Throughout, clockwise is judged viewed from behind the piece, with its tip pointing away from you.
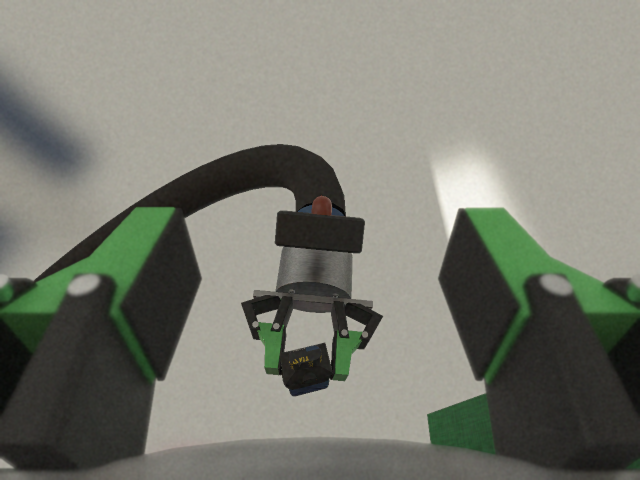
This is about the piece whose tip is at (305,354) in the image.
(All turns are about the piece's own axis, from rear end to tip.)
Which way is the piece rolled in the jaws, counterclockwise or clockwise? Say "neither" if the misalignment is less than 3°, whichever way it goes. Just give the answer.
clockwise
